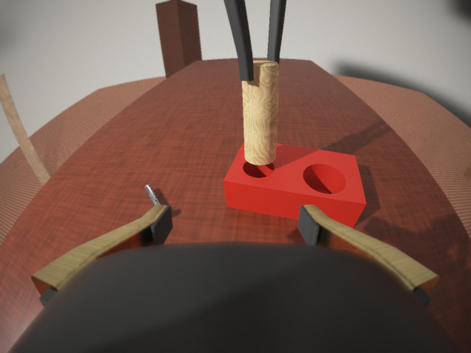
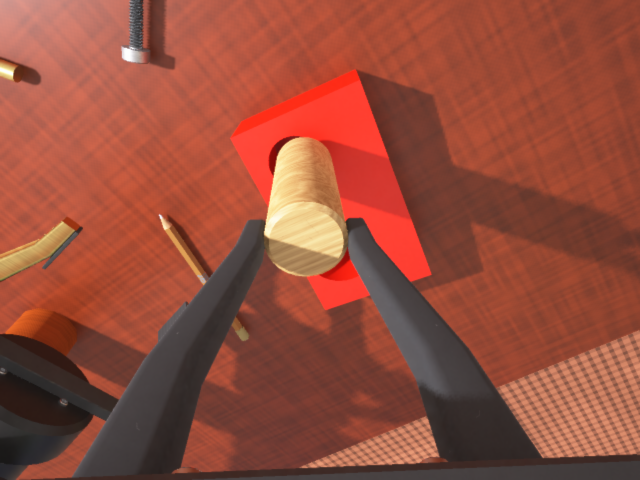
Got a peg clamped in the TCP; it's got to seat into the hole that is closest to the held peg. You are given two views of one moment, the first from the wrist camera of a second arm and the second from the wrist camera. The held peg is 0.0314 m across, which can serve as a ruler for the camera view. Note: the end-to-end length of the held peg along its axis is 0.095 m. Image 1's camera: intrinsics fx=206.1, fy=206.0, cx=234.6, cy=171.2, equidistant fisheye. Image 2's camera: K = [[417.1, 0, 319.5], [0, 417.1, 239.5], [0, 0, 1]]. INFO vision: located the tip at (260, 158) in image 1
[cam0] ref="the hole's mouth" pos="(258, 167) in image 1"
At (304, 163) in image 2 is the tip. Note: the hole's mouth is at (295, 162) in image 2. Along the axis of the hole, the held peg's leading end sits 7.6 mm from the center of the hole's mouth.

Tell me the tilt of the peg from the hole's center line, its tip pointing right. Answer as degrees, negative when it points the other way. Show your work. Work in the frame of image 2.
Tip at (304, 163)
50 mm back along its center line: (305, 197)
If it were straight, that would be at (299, 201)
The difference has a component of 4.7 px right
At about 2.16 px/mm, that's 4.7 / 2.16 = 2.2 mm
Its back end leans asin(2.2 / 50) = 3° that way, so its tip points left
Answer: -3
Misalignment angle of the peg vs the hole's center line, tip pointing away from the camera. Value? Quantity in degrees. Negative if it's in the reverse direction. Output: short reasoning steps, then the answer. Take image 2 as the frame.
Tip at (304, 163)
50 mm back along its center line: (305, 197)
If it were straight, that would be at (299, 201)
The difference has a component of 5.0 px towards the camera
At about 1.97 px/mm, that's 5.0 / 1.97 = 2.5 mm
Its back end leans asin(2.5 / 50) = 3° that way, so its tip points away from the camera
Answer: 3
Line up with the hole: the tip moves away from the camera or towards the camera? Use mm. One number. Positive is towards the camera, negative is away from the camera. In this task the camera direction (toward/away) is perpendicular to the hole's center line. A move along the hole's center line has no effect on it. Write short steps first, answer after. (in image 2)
Image 2: tip at (304, 163), hole at (295, 162)
Image 1: tip at (260, 158), hole at (258, 167)
Let g be the gap along the axis, d the offset away from image 2's camera, and s the offset to the right in image 2
s ≈ 4.9 mm
In image 2 it looks -0.4 mm out along the axis: 0.35 g + 0.94 d - 0.03 s = -0.4
In image 1 it looks 9.5 mm out along the axis: 0.79 g - 0.43 d + 0.44 s = 9.5
Solving: g = 7.6 mm, d = -3.1 mm
Answer: -3.1
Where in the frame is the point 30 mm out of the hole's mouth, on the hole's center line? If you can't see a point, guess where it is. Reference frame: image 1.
(259, 142)
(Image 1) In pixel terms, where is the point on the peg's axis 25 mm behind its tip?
(260, 135)
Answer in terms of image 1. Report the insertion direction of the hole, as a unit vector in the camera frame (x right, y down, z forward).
[0.05, 0.77, 0.63]
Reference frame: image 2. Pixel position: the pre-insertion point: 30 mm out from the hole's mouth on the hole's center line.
(292, 182)
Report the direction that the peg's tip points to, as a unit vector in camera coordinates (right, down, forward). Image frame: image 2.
[-0.04, -0.47, 0.88]
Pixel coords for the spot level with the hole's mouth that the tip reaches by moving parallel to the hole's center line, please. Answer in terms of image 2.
(304, 159)
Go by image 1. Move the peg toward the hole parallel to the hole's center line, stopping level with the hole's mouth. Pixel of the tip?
(260, 164)
